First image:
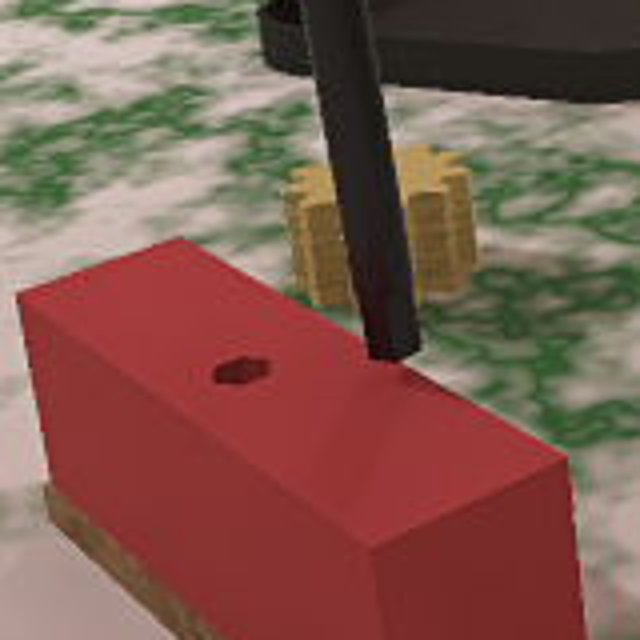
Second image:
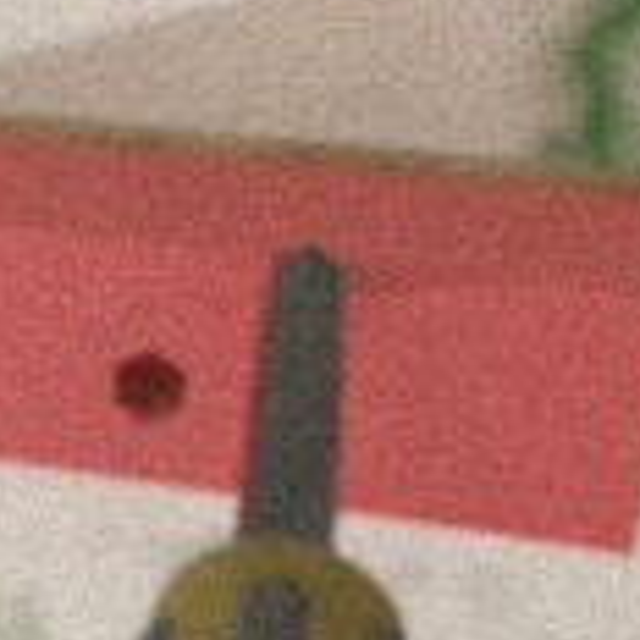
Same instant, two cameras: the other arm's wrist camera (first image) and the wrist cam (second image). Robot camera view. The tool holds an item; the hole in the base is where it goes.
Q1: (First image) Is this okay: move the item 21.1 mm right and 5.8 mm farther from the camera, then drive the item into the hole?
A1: Not yet. That move goes the wrong way. Tilt the item's tail end 3 deg right and 5 deg farther from the camera, pivoting on its tip. Move the item 21.1 mm left and 5.8 mm farther from the camera. Then guide it straight in.
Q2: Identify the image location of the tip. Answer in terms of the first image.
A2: x=395, y=349
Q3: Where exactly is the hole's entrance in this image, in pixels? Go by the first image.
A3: x=241, y=371
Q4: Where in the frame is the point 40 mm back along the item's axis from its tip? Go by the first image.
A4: x=347, y=83
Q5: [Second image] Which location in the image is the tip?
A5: x=305, y=276
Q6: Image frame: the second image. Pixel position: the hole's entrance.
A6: x=148, y=387
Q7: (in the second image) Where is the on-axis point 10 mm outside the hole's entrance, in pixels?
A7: x=134, y=422
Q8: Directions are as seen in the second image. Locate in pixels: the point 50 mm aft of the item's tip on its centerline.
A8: x=285, y=522
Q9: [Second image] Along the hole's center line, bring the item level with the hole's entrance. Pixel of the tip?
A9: x=307, y=268
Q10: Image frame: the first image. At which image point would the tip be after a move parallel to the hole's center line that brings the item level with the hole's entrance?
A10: x=397, y=365
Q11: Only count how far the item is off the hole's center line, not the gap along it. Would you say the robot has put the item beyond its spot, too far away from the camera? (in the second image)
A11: No
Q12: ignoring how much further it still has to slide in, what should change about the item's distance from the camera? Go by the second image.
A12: make it farther
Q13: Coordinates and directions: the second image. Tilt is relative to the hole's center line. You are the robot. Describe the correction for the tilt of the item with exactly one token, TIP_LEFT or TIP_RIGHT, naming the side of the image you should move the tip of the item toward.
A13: TIP_RIGHT
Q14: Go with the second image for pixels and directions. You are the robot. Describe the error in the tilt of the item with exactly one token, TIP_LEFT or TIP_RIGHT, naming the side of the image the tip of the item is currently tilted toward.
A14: TIP_LEFT
